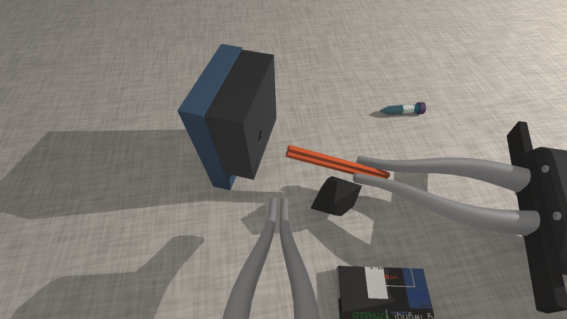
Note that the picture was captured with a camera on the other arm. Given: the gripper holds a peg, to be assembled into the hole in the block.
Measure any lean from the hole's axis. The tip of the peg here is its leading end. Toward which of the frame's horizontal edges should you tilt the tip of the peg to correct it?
Toward the bottom edge

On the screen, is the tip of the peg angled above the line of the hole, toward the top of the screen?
Yes

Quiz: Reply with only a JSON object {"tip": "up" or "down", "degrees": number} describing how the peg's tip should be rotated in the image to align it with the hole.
{"tip": "down", "degrees": 3}

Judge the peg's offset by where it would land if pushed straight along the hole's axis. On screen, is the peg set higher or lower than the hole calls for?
lower

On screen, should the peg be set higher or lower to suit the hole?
higher

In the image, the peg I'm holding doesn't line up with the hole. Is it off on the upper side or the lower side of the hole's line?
lower

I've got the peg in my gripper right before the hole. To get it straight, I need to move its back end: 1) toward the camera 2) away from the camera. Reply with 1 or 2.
1

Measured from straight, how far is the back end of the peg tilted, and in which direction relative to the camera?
18°, away from the camera

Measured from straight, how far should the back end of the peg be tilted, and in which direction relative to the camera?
18°, toward the camera
